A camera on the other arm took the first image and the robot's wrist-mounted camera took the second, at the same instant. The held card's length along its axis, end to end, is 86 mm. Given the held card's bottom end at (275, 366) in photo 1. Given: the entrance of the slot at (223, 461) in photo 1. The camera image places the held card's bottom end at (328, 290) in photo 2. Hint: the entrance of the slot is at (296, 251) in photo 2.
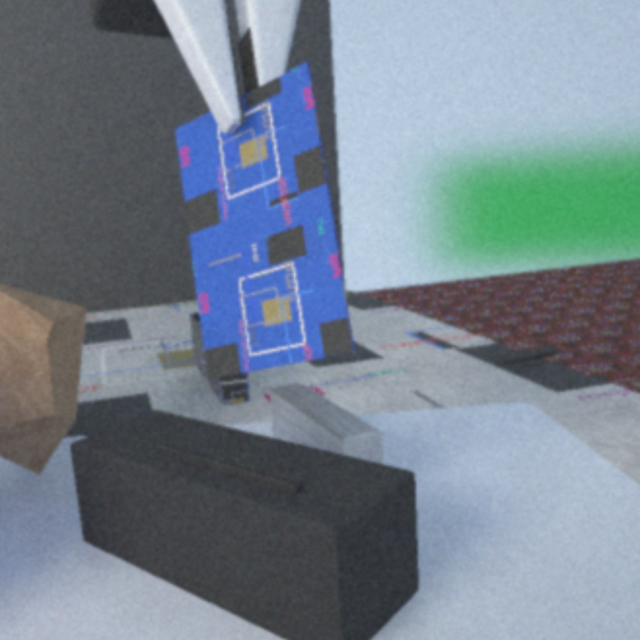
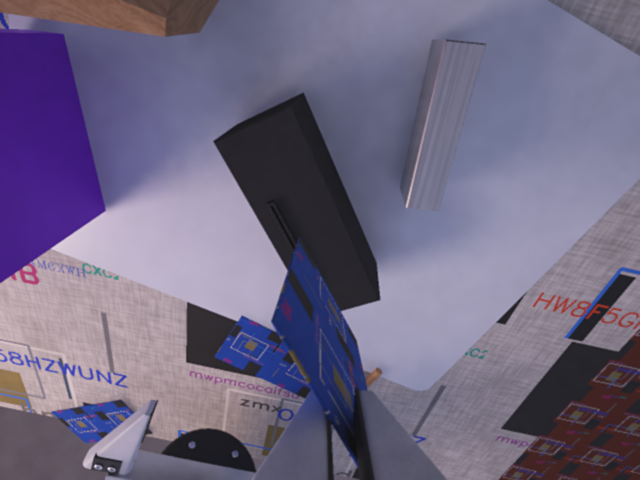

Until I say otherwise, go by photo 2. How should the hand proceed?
Swing the held card's back end 19.5° further from the camera, pivoting on its tip. Roll it 4.8° clockwise, as seen from its back end. Shift the held card 18.5 mm to the left. Then guide it straight in.
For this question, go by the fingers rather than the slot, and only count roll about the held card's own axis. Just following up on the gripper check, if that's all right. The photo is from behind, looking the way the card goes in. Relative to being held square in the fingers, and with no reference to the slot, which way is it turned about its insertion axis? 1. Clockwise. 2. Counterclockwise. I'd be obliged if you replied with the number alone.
2
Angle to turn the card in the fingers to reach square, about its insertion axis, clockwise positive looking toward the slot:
+29.9°
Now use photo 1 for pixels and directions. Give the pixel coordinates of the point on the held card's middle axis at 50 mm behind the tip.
(252, 206)
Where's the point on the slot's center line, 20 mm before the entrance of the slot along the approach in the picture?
(217, 397)
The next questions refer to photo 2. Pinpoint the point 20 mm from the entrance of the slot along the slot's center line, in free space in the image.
(289, 273)
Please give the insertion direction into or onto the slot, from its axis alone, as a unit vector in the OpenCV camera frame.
[0.09, -0.50, 0.86]
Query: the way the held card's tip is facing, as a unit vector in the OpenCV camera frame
[0.00, -0.19, 0.98]
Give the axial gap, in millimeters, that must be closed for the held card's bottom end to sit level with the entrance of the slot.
26.6 mm
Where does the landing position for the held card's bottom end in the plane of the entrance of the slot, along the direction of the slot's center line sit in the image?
(331, 258)
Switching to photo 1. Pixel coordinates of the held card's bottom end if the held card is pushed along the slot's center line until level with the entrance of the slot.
(282, 450)
